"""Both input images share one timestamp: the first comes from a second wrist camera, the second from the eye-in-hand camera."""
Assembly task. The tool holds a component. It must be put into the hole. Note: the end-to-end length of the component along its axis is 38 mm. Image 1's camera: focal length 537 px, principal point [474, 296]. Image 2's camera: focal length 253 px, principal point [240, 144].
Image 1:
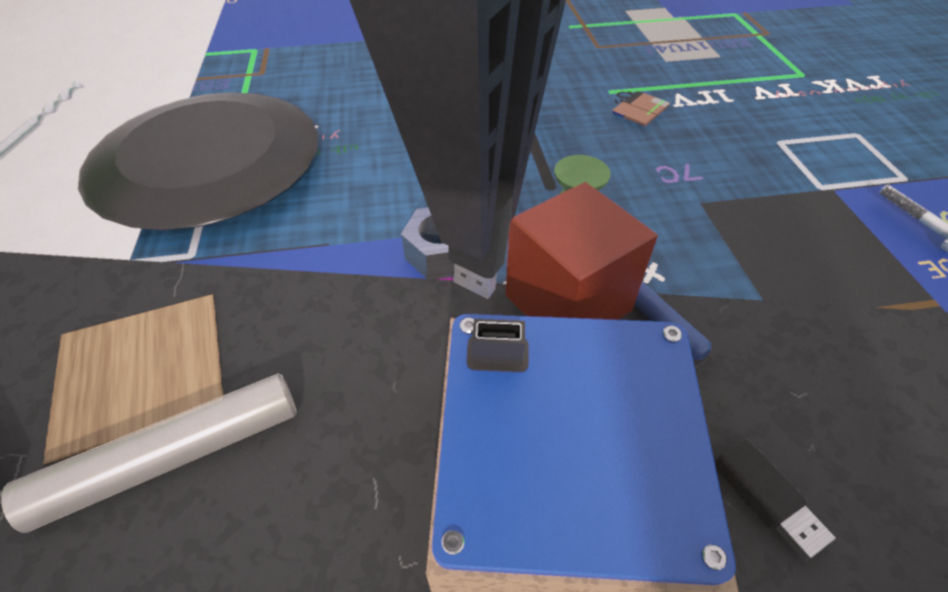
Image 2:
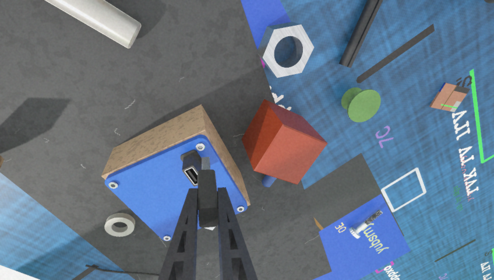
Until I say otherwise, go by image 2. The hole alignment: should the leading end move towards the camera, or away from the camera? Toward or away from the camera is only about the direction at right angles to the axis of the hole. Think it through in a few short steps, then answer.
Image 2: leading end at [205, 164], hole at [193, 176]
Image 1: leading end at [474, 285], hole at [498, 330]
Let g be the gap along the axis, d the offset away from image 2's camera, and s the offset to the right in image 2
s ≈ 6.9 mm
In image 2 it looks -6.8 mm out along the axis: 0.64 g + 0.77 d - 0.03 s = -6.8
In image 1 it looks 13.1 mm out along the axis: 0.53 g - 0.41 d + 0.74 s = 13.1
Solving: g = 5.1 mm, d = -12.8 mm
Final answer: away
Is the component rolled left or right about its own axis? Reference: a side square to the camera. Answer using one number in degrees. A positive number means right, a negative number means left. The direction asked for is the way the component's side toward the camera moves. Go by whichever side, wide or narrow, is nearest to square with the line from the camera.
2
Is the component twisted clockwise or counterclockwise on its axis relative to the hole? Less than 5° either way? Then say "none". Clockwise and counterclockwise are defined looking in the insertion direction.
clockwise
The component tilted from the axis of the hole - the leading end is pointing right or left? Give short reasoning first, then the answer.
Leading end at [205, 164]
30 mm back along its center line: [207, 204]
If it were straight, that would be at [205, 202]
The difference has a component of 2.1 px right
At about 2.08 px/mm, that's 2.1 / 2.08 = 1.0 mm
Its back end leans asin(1.0 / 30) = 2° that way, so its leading end points left
Final answer: left
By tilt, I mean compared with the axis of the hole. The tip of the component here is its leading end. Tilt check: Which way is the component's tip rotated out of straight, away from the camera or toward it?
The tip is rotated 3° toward the camera.
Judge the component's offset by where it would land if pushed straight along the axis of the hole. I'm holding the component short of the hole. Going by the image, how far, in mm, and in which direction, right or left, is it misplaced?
6.9 mm, right
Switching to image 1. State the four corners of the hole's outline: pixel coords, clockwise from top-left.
[477, 322], [520, 324], [520, 339], [476, 337]
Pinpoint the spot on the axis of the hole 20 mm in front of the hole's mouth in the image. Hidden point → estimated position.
[500, 290]
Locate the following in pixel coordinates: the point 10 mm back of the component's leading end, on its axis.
[475, 264]
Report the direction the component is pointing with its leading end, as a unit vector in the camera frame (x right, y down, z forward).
[-0.05, 0.59, 0.81]
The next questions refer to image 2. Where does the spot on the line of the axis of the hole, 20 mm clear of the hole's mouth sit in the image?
[192, 199]
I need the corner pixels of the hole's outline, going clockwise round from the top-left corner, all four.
[184, 170], [192, 167], [202, 181], [194, 184]
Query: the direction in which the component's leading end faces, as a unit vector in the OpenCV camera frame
[-0.15, -0.58, 0.80]
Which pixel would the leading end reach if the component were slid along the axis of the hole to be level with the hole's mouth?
[205, 159]
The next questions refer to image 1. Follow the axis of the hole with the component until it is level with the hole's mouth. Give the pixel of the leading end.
[474, 295]
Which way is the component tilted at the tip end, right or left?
Left
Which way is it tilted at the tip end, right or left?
left
